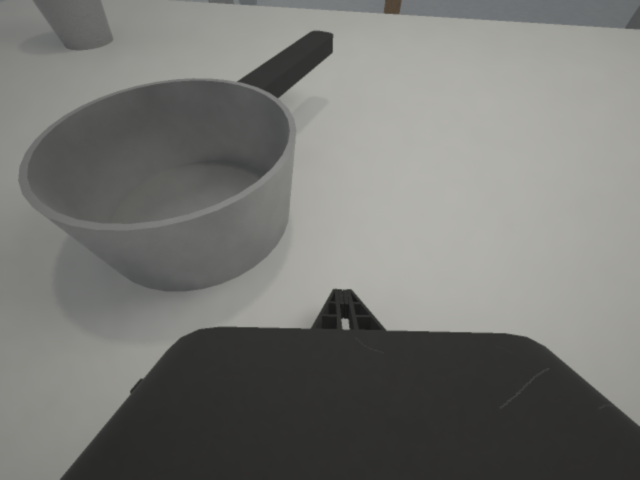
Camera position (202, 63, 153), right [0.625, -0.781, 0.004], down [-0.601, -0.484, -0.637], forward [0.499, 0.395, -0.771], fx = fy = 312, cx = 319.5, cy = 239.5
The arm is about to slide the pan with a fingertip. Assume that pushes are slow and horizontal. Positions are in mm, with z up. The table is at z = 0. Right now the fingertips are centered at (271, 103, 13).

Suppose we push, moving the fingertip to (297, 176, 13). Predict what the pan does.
It slides, and turns counterclockwise by about 5° (seen from above).

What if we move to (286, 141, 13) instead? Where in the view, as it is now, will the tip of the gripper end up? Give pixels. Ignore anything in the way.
(304, 242)

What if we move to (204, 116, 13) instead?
(221, 391)

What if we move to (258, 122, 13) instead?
(296, 293)
